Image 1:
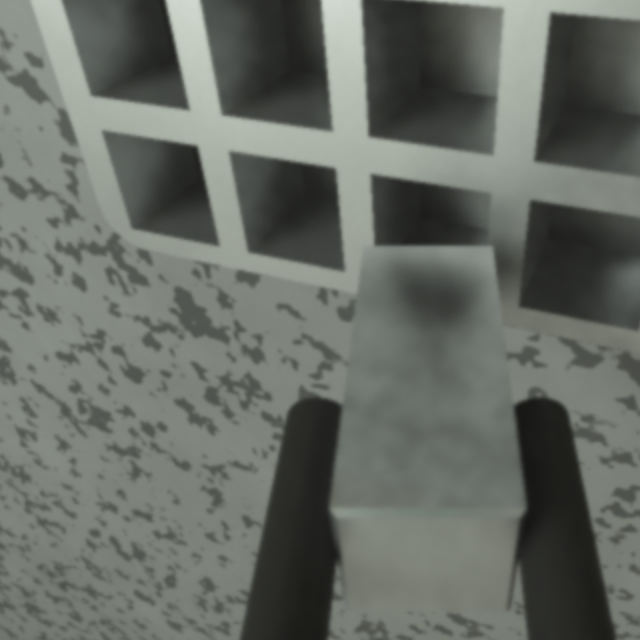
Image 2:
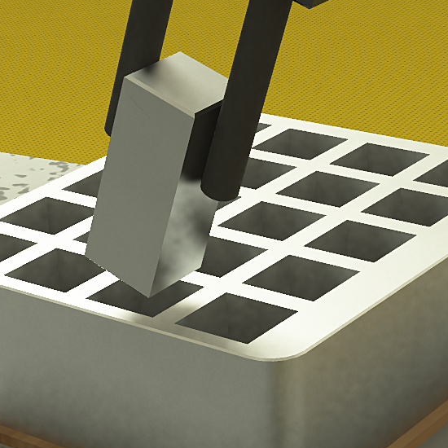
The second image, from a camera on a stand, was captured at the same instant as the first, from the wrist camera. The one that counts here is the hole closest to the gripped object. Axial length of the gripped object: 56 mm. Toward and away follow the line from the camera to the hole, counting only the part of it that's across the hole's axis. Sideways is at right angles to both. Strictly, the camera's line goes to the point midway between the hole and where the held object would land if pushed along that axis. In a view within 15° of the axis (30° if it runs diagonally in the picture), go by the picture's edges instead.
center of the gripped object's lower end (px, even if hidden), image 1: (428, 296)
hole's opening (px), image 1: (429, 239)
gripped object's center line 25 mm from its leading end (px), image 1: (428, 392)
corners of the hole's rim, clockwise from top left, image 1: (370, 173), (491, 193), (484, 300), (376, 278)
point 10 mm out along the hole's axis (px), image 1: (410, 266)
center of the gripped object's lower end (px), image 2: (142, 263)
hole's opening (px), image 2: (145, 292)
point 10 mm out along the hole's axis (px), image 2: (143, 258)
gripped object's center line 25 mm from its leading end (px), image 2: (161, 185)
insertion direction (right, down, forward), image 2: [0.07, 0.92, 0.39]
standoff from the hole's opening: 11.0 mm
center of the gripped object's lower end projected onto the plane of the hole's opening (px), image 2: (144, 302)
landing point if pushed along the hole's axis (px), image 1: (446, 264)
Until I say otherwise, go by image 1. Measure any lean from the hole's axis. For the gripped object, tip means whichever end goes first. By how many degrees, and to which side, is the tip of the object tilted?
18° to the left
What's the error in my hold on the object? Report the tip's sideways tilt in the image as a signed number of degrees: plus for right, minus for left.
-18°
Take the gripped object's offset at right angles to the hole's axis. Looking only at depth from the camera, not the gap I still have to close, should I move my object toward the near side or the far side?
Toward the near side.
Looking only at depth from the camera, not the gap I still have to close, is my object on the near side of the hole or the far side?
It's on the far side.
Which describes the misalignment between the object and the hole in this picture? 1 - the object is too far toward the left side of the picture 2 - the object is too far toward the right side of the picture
2
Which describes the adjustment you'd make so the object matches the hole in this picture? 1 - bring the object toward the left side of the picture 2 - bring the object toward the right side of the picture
1
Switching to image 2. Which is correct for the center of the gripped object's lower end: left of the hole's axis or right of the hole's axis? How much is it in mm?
0.4 mm left
